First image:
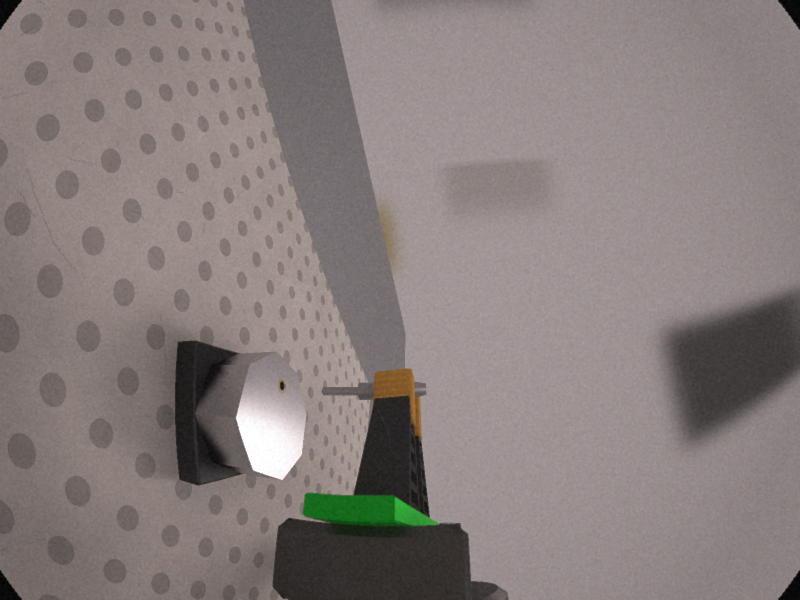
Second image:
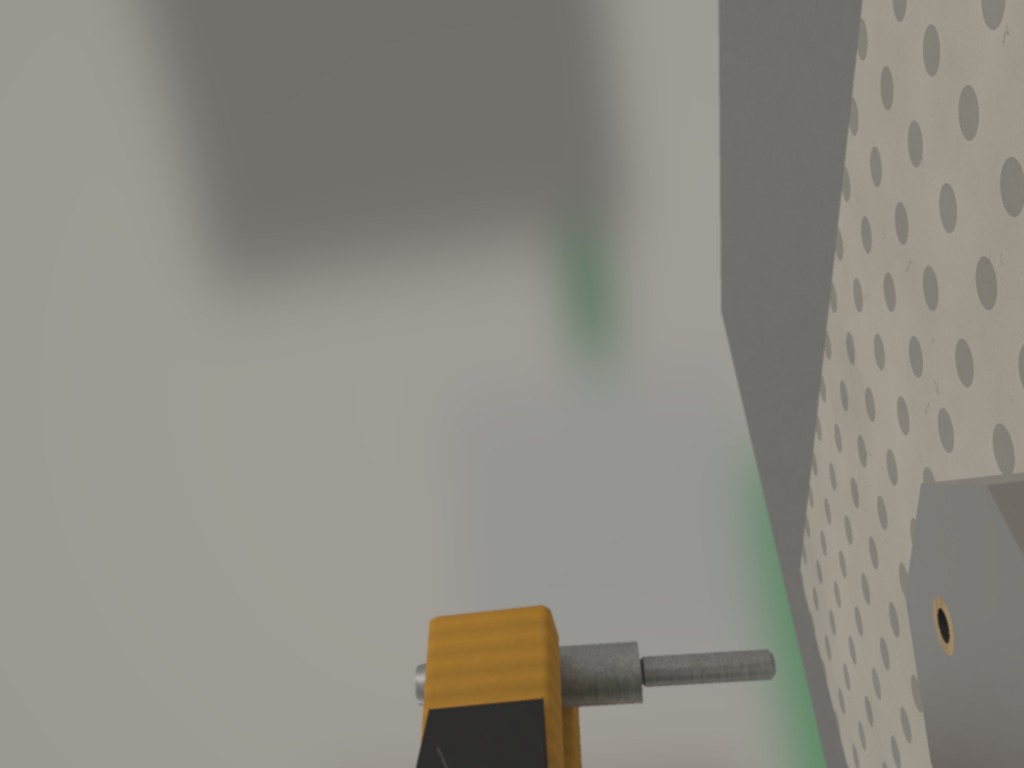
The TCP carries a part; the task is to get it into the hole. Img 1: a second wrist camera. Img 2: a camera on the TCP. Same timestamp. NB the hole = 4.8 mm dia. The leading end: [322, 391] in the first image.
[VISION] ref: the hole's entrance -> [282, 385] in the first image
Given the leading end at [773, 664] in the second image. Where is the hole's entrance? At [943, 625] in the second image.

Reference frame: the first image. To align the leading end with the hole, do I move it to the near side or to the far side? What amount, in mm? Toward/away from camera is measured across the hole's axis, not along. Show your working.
The first image: leading end at [322, 391], hole at [282, 385]
The second image: leading end at [773, 664], hole at [943, 625]
Let g be the gap along the axis, d the offset away from the first image's camera, and s the offset downward in the first image
s ≈ 3.0 mm
In the first image it looks 19.1 mm out along the axis: 0.86 g + 0.51 d - 0.01 s = 19.1
In the second image it looks 3.0 mm across the axis (down is positive): -0.87 d + 0.49 s = 3.0
Solving: g = 23.3 mm, d = -1.8 mm
Final answer: Far side, 1.8 mm

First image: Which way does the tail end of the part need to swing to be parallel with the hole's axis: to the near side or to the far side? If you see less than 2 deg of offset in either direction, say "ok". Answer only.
Near side

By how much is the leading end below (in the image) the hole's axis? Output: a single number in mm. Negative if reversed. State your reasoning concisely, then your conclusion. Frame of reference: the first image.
Leading end at [322, 391], hole at [282, 385]
Gap along the axis ≈ 23.2 mm
Pushed straight in, it lands at [280, 391]
Its miss has a component of 5.9 px toward the bottom of the picture
Scale that way ≈ 1.97 px/mm
Offset = 5.9 / 1.97 = 3.0 mm
Final answer: 3.0

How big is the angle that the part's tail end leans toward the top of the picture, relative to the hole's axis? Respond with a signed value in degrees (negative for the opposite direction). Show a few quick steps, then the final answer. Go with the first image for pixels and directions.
Leading end at [322, 391]
30 mm back along its center line: [385, 390]
If it were straight, that would be at [384, 387]
The difference has a component of 2.9 px toward the bottom of the picture
At about 2.19 px/mm, that's 2.9 / 2.19 = 1.3 mm
Its tail end leans asin(1.3 / 30) = 2° that way, so its leading end points toward the top of the picture
Final answer: -2

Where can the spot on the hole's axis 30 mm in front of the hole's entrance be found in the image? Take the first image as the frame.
[336, 384]

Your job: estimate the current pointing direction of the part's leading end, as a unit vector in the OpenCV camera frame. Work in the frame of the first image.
[-1.00, 0.06, 0.08]

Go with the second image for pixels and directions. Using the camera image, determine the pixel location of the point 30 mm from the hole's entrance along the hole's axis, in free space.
[718, 646]

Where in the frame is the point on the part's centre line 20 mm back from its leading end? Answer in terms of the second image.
[624, 672]

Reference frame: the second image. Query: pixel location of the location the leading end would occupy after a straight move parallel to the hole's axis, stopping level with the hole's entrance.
[952, 648]
